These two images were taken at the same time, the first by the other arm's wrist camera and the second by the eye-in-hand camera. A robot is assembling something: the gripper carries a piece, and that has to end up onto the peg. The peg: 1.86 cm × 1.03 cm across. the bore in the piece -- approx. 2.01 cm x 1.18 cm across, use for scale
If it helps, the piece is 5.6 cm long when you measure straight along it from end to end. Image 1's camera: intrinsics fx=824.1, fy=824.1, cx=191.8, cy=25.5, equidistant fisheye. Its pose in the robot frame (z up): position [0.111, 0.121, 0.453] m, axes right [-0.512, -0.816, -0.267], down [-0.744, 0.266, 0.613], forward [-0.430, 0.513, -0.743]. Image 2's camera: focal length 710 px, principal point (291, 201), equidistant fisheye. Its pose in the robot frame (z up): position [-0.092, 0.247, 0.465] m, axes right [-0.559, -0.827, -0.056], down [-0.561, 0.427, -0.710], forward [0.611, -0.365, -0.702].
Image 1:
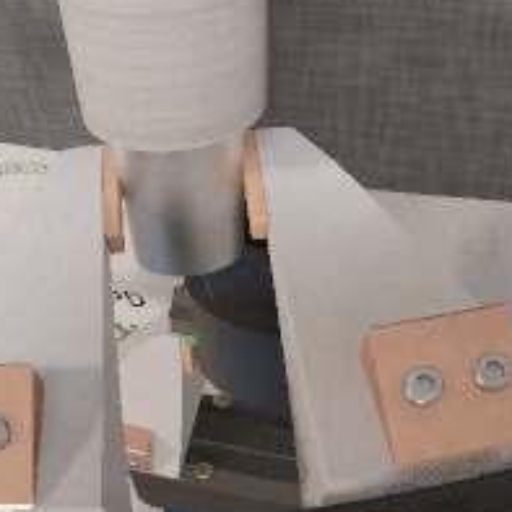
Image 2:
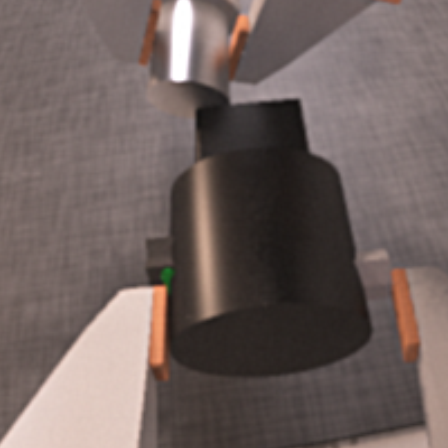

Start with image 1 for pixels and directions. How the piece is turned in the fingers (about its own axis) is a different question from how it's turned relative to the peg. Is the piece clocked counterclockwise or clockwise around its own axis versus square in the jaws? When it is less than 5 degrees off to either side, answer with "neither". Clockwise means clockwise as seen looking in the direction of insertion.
neither
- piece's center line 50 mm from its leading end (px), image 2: (268, 313)

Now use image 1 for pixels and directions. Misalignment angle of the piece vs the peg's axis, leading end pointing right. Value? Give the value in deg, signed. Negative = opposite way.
-1

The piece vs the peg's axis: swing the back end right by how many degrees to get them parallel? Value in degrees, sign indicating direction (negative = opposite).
-1
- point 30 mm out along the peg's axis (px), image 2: (184, 199)
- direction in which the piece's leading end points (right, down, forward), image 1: [-0.08, -0.75, -0.65]
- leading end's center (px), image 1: (273, 221)
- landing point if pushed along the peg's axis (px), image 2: (249, 126)

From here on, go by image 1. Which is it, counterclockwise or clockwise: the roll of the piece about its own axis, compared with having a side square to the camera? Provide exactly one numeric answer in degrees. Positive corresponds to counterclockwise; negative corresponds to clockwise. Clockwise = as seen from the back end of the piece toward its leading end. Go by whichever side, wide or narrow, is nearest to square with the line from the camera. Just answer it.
+11
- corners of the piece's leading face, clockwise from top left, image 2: (194, 106), (300, 96), (302, 147), (202, 156)

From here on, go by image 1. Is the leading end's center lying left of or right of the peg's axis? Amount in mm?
right, 14.5 mm

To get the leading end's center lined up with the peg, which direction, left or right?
left
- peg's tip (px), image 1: (189, 250)
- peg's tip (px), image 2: (188, 99)

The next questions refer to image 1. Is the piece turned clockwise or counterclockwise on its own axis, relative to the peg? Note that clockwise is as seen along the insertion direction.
counterclockwise

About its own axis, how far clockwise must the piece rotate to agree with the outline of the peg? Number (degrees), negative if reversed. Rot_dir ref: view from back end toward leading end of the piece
+19
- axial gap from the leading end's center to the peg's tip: 0.4 mm
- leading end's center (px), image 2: (249, 127)
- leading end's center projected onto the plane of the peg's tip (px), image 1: (273, 220)
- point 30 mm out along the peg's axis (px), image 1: (198, 332)

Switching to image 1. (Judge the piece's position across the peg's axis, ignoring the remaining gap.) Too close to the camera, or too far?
Too far.

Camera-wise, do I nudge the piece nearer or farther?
nearer

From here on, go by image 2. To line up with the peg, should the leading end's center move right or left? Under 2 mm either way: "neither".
left

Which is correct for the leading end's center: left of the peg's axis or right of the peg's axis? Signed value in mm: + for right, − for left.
+13.5
